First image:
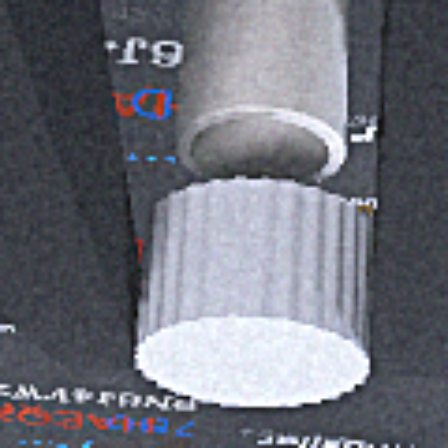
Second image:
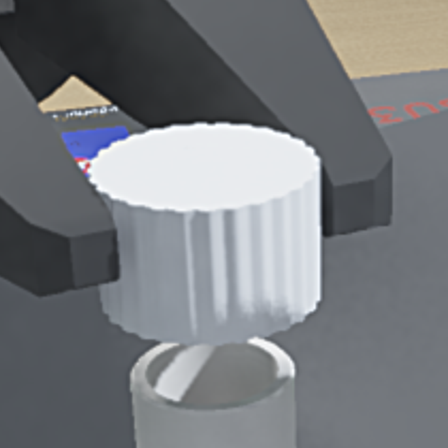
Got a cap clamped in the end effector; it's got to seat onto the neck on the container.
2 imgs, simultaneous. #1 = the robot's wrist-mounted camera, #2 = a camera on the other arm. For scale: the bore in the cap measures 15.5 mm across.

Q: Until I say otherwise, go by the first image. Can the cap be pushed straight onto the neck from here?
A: Yes. It's lined up and straight, so push it straight on.
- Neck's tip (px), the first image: (259, 153)
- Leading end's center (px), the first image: (258, 232)
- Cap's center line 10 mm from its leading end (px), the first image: (253, 340)
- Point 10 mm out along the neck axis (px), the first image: (254, 256)
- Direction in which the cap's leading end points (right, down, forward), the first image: [0.03, -0.93, 0.36]
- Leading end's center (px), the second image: (211, 293)
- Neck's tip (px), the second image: (212, 369)
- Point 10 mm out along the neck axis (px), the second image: (207, 270)
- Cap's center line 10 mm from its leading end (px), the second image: (205, 188)
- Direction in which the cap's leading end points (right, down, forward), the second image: [0.01, 0.86, 0.50]
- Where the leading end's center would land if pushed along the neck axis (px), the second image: (215, 369)
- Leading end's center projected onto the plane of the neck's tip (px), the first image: (262, 153)

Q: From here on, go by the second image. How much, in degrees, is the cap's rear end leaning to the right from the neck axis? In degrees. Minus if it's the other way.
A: 0
